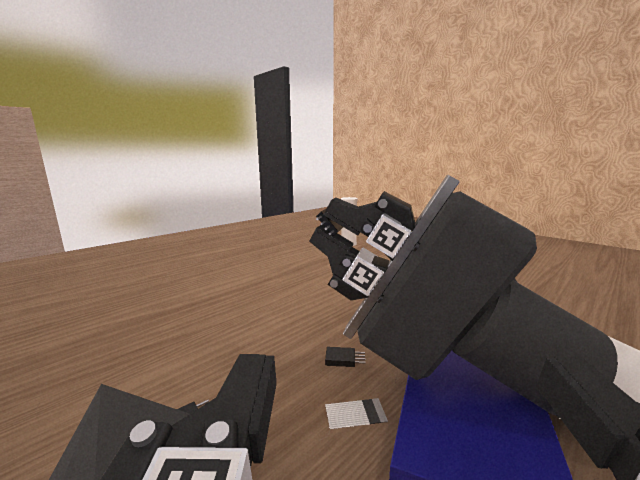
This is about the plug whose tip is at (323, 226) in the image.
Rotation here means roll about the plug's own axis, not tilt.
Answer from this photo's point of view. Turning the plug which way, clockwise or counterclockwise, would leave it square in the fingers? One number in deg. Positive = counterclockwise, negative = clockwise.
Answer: 19
